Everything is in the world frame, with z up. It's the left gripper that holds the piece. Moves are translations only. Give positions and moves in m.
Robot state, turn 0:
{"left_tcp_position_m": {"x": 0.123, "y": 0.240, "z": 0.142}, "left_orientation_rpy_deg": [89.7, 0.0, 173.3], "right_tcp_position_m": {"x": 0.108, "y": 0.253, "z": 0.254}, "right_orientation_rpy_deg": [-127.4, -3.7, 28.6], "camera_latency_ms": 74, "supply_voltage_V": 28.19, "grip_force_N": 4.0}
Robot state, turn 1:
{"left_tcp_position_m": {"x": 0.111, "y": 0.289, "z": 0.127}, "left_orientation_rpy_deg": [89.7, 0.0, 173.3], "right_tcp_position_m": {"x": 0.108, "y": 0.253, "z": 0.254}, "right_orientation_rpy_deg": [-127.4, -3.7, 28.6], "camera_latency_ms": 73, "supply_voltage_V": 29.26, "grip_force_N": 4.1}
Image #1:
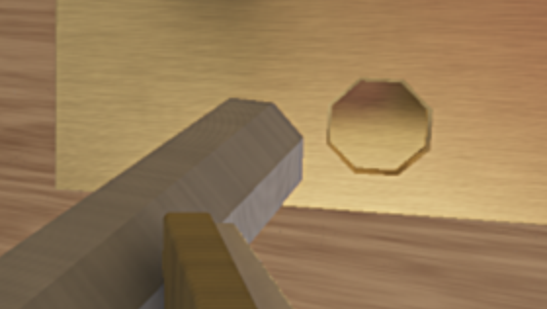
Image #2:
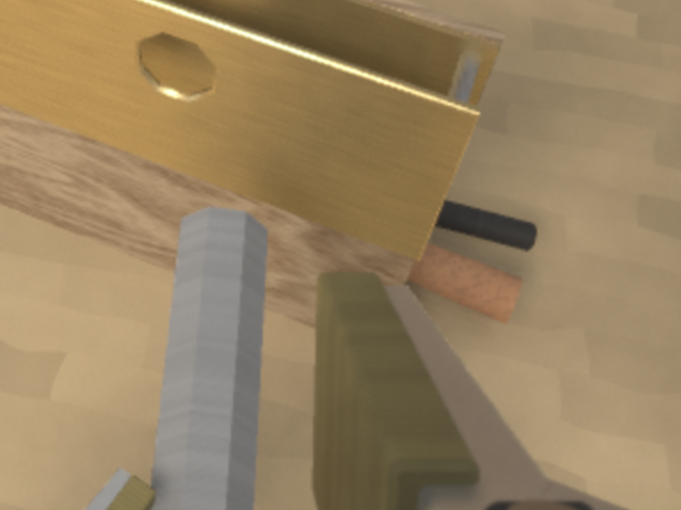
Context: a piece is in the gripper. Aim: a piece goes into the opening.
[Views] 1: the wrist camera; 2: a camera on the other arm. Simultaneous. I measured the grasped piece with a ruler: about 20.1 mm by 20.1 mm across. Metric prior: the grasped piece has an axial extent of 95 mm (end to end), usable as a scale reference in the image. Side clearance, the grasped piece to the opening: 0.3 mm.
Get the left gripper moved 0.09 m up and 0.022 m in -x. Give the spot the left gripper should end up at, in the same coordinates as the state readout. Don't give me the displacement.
{"x": 0.089, "y": 0.289, "z": 0.217}
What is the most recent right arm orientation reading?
[-127.4, -3.7, 28.6]
